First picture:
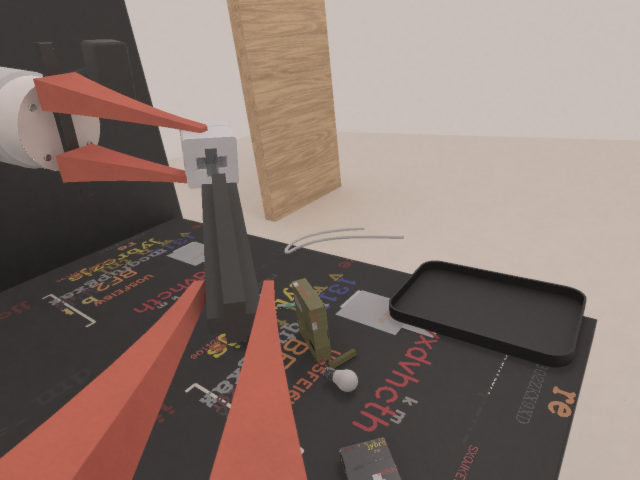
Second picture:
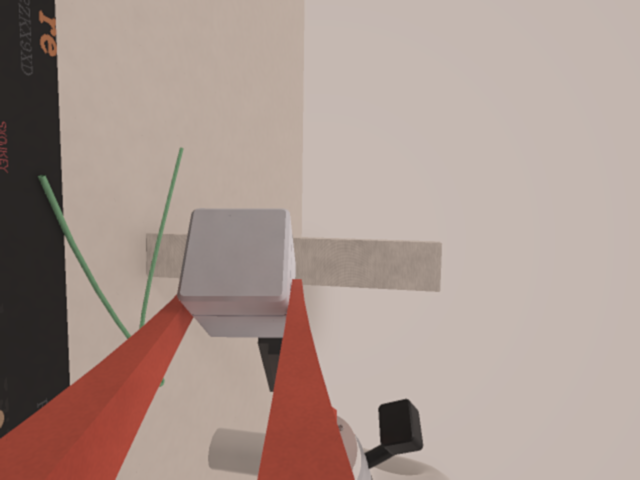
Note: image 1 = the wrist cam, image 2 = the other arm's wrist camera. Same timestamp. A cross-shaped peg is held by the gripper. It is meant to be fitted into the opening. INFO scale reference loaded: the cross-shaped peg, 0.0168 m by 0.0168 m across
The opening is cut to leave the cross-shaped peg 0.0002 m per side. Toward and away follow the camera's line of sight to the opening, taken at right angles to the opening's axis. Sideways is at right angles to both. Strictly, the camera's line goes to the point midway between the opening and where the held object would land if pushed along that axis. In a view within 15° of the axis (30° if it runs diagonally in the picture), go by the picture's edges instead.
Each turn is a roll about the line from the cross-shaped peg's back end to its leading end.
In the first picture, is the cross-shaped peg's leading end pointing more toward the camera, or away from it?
Away

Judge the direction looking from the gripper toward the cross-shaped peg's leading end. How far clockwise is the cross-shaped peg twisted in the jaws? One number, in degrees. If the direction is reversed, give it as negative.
2
